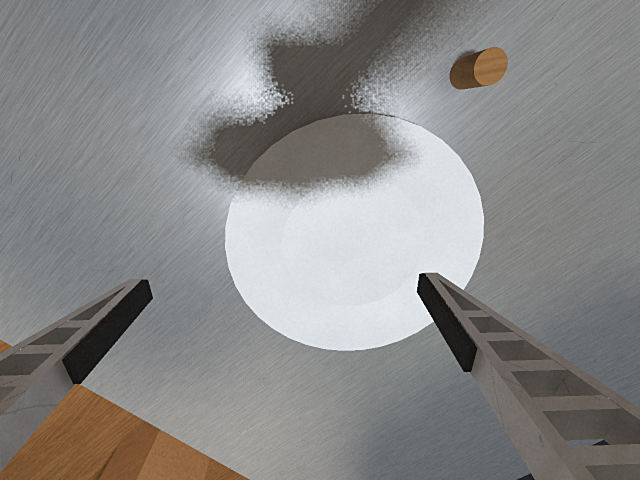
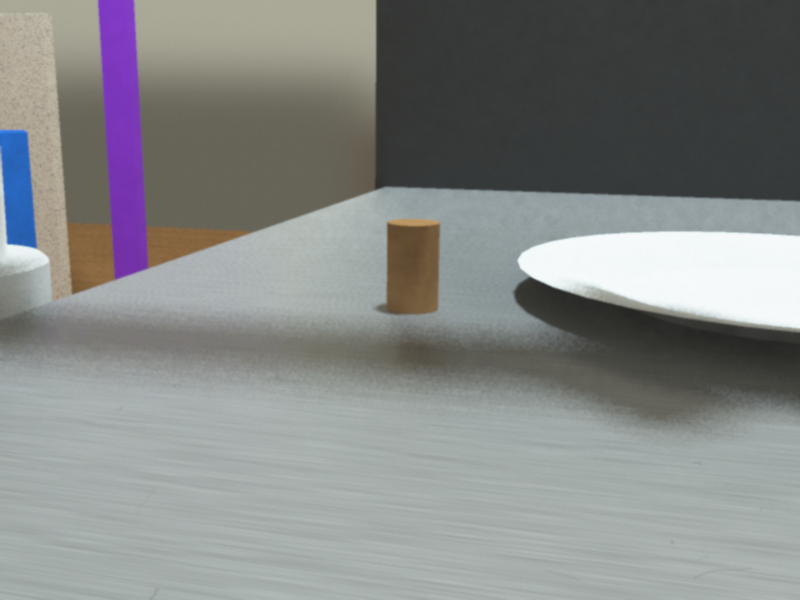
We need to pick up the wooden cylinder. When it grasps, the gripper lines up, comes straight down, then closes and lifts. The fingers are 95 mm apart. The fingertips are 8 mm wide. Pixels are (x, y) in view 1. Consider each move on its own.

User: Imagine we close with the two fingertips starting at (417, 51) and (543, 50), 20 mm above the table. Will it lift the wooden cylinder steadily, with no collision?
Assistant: No

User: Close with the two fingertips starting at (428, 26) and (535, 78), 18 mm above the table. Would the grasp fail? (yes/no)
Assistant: yes

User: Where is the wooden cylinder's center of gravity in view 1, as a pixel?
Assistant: (476, 70)

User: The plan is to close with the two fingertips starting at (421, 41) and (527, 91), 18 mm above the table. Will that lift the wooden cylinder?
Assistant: Yes.

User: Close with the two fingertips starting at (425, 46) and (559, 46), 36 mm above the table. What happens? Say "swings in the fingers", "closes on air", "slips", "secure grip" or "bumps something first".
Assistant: slips

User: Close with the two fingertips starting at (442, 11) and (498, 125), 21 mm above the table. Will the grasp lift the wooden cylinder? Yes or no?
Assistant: Yes
